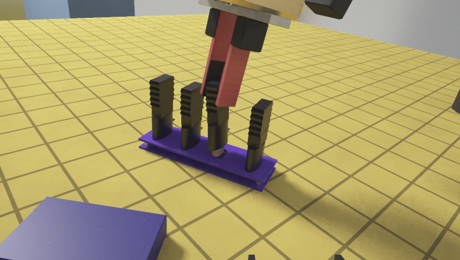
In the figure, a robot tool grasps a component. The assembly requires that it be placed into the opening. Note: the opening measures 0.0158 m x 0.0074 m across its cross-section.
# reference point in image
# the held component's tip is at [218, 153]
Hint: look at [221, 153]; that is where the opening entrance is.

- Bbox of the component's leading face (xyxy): [212, 150, 223, 156]
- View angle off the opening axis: 57 degrees
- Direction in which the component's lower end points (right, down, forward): [-0.02, 0.93, 0.38]
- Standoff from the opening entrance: 1.7 mm
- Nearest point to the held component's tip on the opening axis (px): [221, 151]
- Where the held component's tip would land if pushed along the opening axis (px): [218, 155]
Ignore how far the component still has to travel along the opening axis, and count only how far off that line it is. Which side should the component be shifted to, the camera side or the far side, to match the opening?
The far side, 3.6 mm.
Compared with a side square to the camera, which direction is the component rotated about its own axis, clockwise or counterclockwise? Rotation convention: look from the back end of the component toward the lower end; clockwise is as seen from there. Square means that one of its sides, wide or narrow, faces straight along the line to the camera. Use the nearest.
Clockwise
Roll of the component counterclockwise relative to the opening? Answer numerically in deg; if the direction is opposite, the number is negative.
-3
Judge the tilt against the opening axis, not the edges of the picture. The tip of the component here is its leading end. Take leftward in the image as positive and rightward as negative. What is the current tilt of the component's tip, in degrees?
-4°
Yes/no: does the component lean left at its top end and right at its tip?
yes
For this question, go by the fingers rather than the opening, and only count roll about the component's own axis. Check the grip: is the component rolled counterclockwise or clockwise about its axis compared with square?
Counterclockwise
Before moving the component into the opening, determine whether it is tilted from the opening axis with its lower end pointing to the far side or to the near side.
Near side
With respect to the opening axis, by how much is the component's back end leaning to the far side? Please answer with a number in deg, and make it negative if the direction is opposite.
6
